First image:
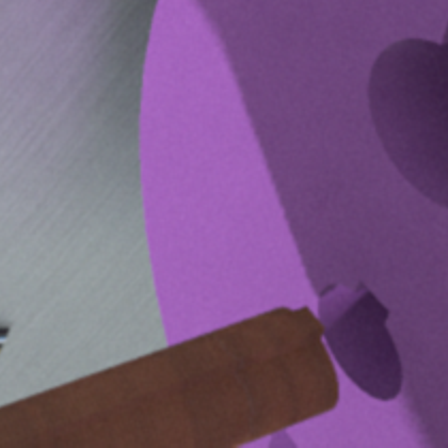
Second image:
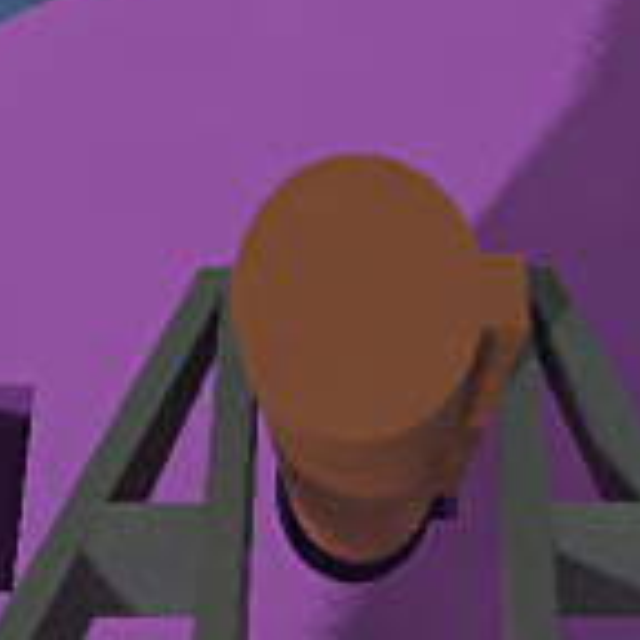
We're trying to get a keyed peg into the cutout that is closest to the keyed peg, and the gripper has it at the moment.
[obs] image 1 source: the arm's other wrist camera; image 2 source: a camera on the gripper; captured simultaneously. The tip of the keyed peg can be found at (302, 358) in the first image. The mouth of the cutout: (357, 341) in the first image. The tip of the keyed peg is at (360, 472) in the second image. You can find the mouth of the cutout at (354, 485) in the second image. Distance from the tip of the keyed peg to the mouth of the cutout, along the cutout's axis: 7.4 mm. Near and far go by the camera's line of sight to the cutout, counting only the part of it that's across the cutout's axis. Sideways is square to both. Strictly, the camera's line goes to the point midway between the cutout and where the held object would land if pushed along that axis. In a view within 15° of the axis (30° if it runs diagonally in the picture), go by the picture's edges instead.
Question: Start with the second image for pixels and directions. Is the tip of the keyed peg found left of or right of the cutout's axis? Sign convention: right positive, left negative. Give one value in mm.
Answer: 0.5

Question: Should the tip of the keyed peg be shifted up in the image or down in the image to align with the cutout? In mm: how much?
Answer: Down, 0.2 mm

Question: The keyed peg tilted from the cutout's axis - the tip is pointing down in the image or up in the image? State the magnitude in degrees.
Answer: 0°
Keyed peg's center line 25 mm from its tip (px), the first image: (100, 434)
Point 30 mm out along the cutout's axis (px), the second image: (350, 439)
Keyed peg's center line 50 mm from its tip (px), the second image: (359, 366)
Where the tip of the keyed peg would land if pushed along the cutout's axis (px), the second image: (361, 482)
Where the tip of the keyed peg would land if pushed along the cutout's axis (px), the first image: (357, 336)
